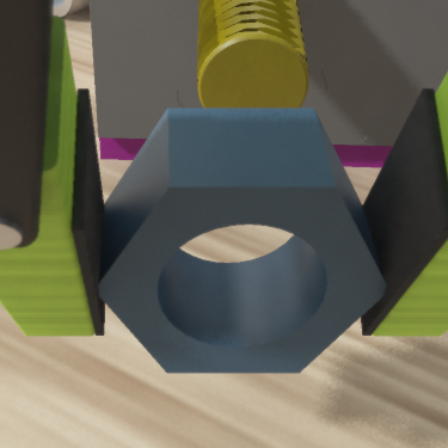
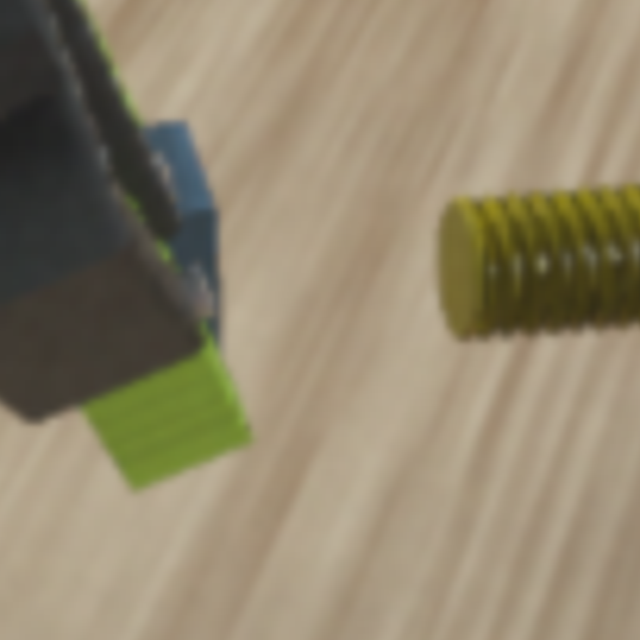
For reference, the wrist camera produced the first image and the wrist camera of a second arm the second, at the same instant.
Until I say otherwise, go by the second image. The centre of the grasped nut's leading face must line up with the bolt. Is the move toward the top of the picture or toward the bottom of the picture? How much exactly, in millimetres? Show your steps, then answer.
Leading end at (193, 261), bolt at (454, 270)
Gap along the axis ≈ 27.6 mm
Pushed straight on, it lands at (447, 241)
Its miss has a component of 29.2 px toward the top of the picture
Scale that way ≈ 9.5 px/mm
Offset = 29.2 / 9.5 = 3.1 mm
Answer: Down, 3.1 mm

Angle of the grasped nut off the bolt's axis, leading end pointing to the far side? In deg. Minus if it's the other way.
3

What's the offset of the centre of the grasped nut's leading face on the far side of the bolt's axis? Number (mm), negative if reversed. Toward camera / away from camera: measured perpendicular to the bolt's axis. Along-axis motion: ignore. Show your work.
The second image: leading end at (193, 261), bolt at (454, 270)
The first image: leading end at (232, 206), bolt at (253, 87)
Let g be the gap along the axis, d the offset away from the second image's camera, and s the offset downward in the second image
s ≈ -3.1 mm
In the second image it looks 27.0 mm out along the axis: 0.96 g + 0.28 d = 27.0
In the first image it looks -3.2 mm across the axis (right is positive): -0.84 d + 0.54 s = -3.2
Solving: g = 27.6 mm, d = 1.8 mm
Answer: 1.8
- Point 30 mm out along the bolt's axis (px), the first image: (262, 229)
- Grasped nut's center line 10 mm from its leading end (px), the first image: (239, 266)
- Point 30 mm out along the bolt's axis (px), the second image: (176, 292)
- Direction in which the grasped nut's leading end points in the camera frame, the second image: [0.99, -0.11, 0.12]
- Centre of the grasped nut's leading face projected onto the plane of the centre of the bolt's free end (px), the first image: (229, 79)
